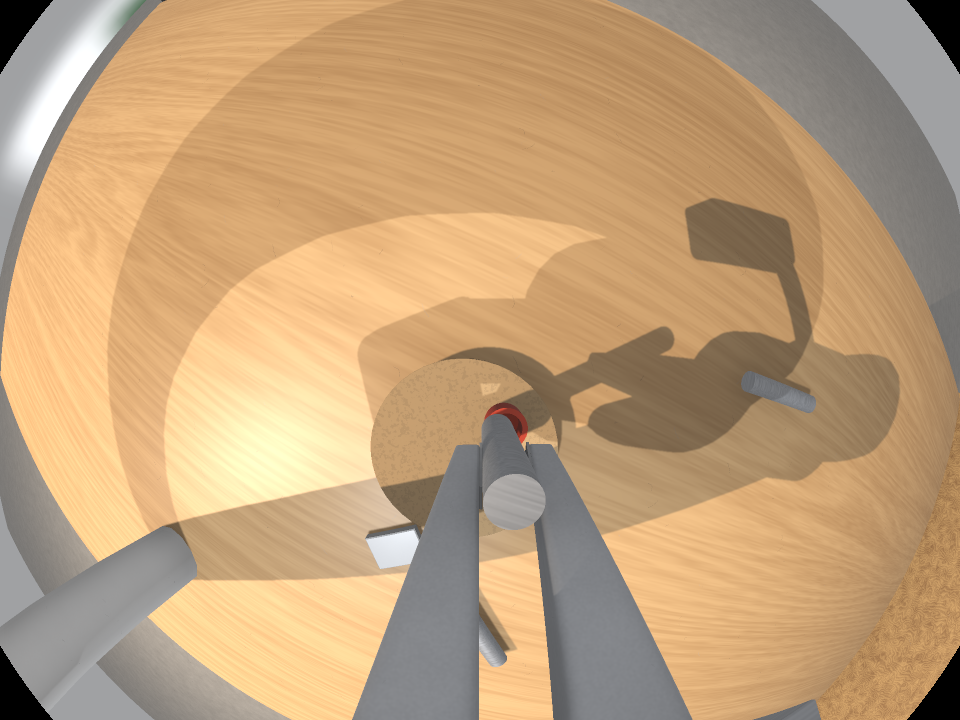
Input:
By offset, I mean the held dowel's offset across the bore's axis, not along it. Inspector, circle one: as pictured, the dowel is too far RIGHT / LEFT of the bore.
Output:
Left
